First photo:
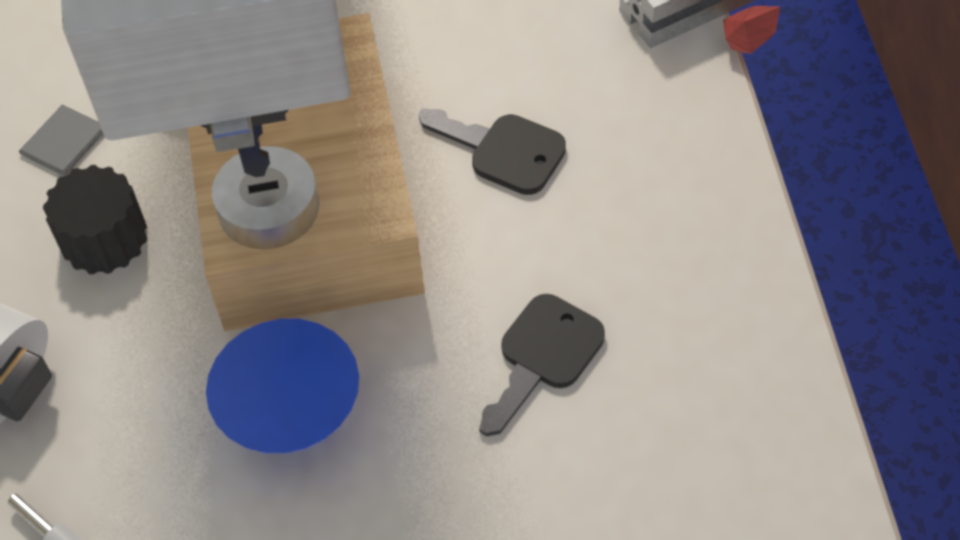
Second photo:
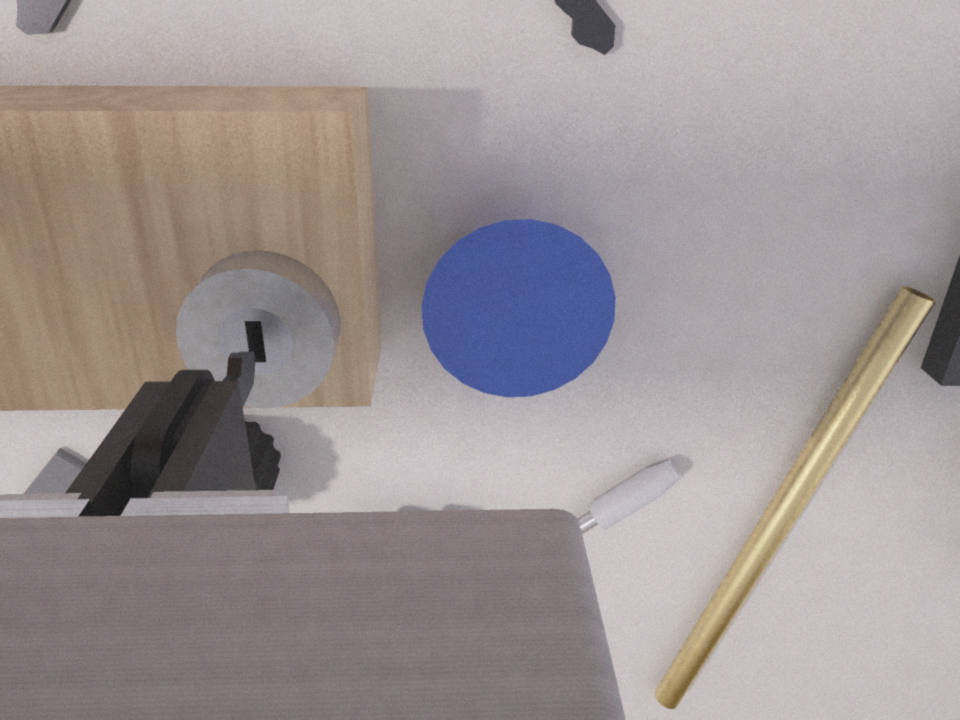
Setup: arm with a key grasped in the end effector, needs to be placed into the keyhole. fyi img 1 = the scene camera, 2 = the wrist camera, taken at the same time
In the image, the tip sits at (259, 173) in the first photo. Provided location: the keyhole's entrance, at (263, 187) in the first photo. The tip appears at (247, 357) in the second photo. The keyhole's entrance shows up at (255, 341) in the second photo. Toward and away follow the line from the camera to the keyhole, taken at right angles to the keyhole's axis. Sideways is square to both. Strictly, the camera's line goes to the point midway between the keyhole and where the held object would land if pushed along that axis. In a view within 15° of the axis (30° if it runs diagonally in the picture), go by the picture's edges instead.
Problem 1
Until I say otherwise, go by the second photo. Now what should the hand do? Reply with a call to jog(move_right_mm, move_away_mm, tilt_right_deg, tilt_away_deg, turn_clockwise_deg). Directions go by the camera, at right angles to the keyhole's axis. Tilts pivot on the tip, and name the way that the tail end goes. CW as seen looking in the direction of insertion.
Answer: jog(0.0, 0.0, 0, 0, 0)
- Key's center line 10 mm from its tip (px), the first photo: (254, 151)
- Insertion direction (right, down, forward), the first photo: [0.03, 0.55, 0.83]
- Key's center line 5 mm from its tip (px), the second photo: (241, 370)
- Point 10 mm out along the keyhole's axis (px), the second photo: (243, 366)
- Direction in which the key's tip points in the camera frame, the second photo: [-0.04, -0.46, 0.89]
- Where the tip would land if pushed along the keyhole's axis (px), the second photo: (255, 341)
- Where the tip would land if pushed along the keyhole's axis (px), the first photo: (263, 187)
